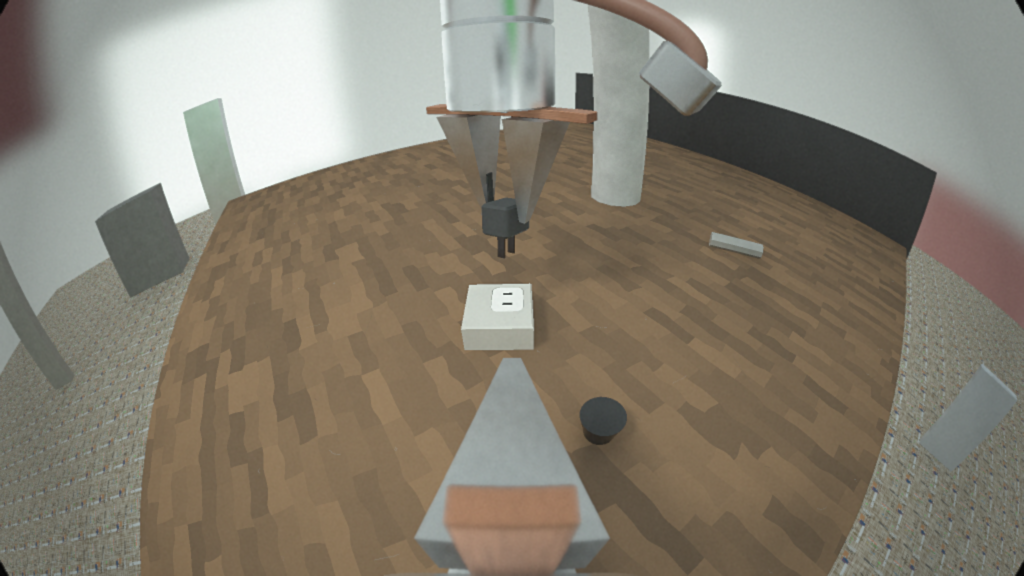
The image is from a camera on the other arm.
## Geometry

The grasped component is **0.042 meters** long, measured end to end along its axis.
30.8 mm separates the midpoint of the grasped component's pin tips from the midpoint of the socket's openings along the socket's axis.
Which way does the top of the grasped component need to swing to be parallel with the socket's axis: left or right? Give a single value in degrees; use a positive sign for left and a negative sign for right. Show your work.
Leading end at [506, 255]
30 mm back along its center line: [506, 217]
If it were straight, that would be at [504, 219]
The difference has a component of 1.2 px right
At about 1.37 px/mm, that's 1.2 / 1.37 = 0.9 mm
Its top leans asin(0.9 / 30) = 2° that way, so its leading end points left
=> 2

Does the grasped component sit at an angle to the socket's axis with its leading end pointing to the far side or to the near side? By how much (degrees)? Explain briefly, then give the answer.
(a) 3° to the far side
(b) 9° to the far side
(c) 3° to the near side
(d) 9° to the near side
If it were straight, the grasped component would be seen about 60° from end-on
It's seen about 69° from end-on
Its top leans 69 - 60 = 9° to the far side, so its leading end points to the near side
=> d

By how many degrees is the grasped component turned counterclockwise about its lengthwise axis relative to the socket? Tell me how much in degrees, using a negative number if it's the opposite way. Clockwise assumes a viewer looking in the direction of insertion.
-34

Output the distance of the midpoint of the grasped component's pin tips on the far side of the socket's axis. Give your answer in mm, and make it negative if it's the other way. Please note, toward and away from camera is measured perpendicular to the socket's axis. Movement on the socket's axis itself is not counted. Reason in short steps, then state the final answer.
Leading end at [506, 255], socket at [507, 298]
Gap along the axis ≈ 30.8 mm
Pushed straight in, it lands at [508, 288]
Its miss has a component of 10.5 px to the far side
Scale that way ≈ 0.74 px/mm
Offset = 10.5 / 0.74 = 14.2 mm
=> 14.2

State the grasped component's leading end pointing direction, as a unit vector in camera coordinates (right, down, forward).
[0.01, 0.90, 0.44]

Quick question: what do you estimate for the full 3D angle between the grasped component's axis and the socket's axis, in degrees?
10
